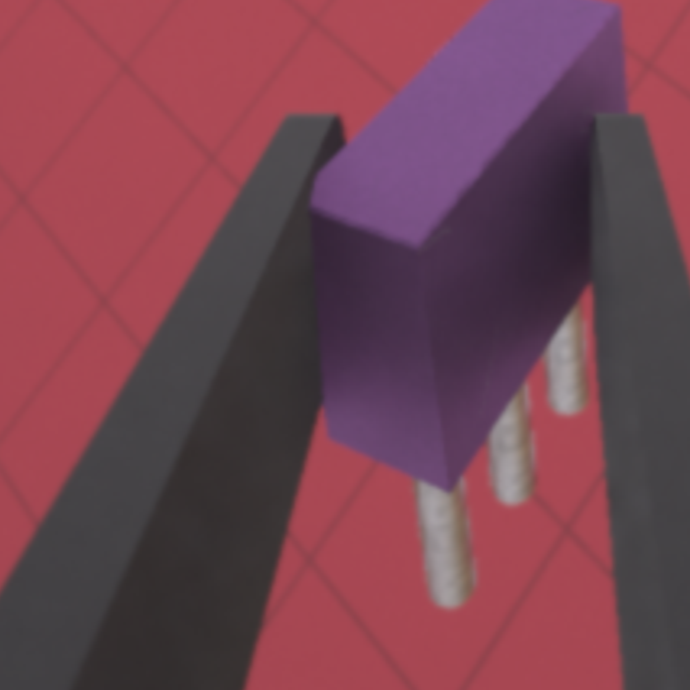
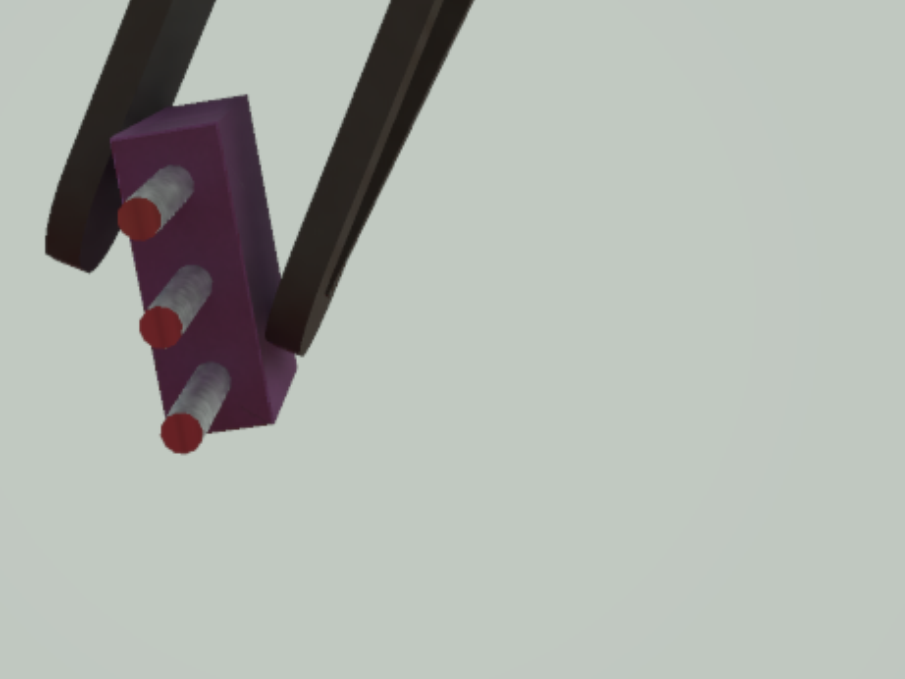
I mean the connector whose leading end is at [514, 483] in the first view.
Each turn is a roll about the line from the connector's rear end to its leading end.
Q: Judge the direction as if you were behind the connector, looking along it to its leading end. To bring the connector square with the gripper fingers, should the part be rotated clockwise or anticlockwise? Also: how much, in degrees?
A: anticlockwise, 29°
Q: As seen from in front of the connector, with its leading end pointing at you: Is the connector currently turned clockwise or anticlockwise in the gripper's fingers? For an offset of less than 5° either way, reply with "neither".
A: anticlockwise
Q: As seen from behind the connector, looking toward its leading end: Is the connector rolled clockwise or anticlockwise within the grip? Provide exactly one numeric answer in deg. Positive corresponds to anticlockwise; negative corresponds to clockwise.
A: -29
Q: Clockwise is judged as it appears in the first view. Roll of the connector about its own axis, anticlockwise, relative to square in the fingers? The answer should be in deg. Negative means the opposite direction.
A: -29
